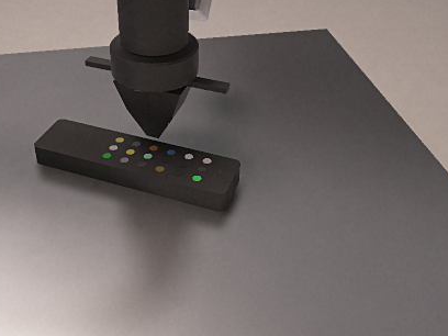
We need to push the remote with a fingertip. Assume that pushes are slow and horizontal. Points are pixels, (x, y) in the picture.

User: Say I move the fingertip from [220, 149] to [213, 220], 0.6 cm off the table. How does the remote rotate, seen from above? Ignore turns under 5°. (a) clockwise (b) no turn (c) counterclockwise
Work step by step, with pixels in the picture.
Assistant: In the picture, it goes mostly down.
The center of mass is at [135, 161].
The push's line passes right of the center of mass.
Pushing down, right of the center of mass, turns it clockwise.
Answer: a
